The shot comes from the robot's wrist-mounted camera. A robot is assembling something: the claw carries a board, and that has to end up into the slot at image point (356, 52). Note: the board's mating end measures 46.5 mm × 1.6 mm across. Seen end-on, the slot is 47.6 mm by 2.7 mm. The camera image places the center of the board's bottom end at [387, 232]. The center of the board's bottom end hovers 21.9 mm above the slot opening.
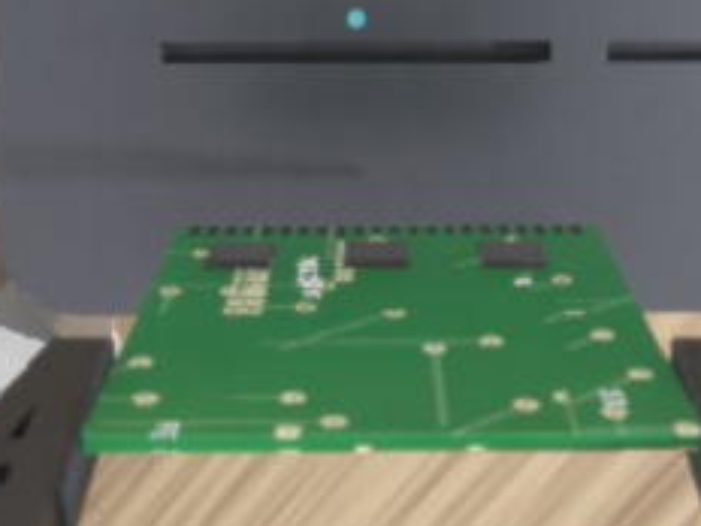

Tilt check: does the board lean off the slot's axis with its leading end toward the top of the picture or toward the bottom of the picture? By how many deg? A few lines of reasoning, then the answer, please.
Leading end at [387, 232]
50 mm back along its center line: [392, 395]
If it were straight, that would be at [393, 409]
The difference has a component of 13.8 px toward the top of the picture
At about 11.45 px/mm, that's 13.8 / 11.45 = 1.2 mm
Its rear end leans asin(1.2 / 50) = 1° that way, so its leading end points toward the bottom of the picture
Final answer: 1 deg down
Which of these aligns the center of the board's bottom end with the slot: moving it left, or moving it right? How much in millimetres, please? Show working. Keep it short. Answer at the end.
Leading end at [387, 232], slot at [356, 52]
Gap along the axis ≈ 21.9 mm
Pushed straight in, it lands at [386, 182]
Its miss has a component of 29.2 px right
Scale that way ≈ 8.09 px/mm
Offset = 29.2 / 8.09 = 3.6 mm
Final answer: 3.6 mm left
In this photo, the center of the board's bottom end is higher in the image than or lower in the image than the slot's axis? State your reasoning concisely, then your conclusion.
Leading end at [387, 232], slot at [356, 52]
Gap along the axis ≈ 21.9 mm
Pushed straight in, it lands at [386, 182]
Its miss has a component of 129.9 px toward the bottom of the picture
Scale that way ≈ 7.94 px/mm
Offset = 129.9 / 7.94 = 16.4 mm
Final answer: lower
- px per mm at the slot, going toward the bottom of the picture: 8.2
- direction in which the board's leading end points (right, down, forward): [-0.01, -0.28, 0.96]
